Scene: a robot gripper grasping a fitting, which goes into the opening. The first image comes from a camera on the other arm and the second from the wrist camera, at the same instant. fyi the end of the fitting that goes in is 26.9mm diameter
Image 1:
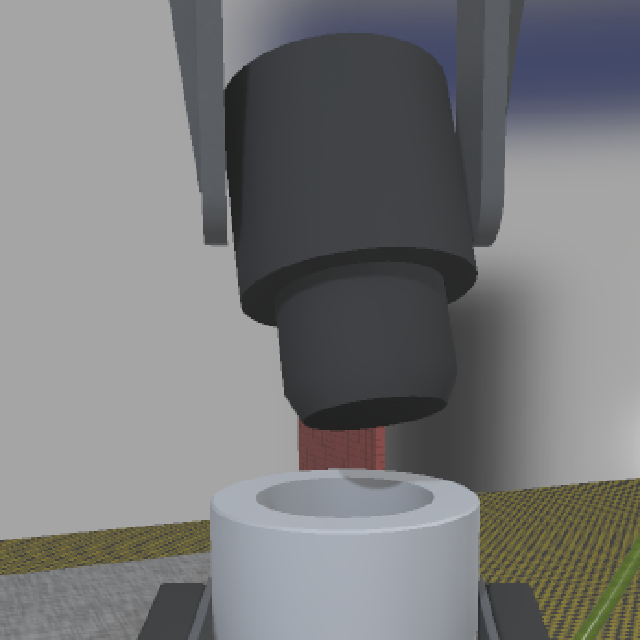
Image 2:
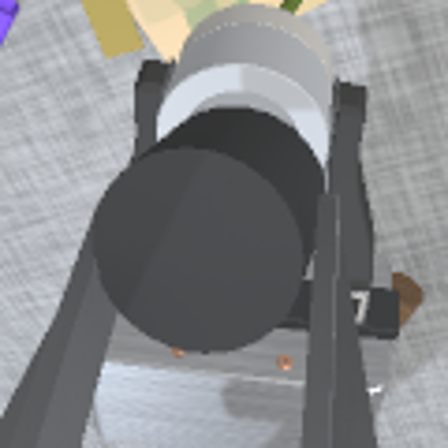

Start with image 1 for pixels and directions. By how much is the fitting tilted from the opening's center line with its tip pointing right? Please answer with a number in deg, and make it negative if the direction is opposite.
+7
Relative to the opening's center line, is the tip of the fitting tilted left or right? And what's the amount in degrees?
Right, 7 deg
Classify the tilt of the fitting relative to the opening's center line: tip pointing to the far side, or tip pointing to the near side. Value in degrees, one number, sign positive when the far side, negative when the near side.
-20
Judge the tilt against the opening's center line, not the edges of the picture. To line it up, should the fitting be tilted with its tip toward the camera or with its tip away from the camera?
Tilt it 20° with its tip away from the camera.
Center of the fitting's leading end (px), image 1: x=375, y=414
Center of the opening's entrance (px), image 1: x=345, y=495
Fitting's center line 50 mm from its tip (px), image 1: x=336, y=118
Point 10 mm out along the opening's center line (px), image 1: x=344, y=431
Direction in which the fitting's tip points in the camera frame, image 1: [0.12, 0.97, -0.20]
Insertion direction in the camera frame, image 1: [0.00, 0.99, 0.14]
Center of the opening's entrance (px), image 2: x=241, y=140
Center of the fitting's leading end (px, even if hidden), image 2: x=255, y=169
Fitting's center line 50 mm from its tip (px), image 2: x=198, y=249
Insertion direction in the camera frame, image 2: [0.00, -0.61, 0.80]
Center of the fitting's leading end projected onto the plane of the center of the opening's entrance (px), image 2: x=261, y=138
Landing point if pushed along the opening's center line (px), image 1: x=374, y=493
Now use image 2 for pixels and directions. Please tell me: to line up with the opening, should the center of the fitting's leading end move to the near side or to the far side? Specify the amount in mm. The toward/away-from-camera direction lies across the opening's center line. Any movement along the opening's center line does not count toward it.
Far side, 1.7 mm
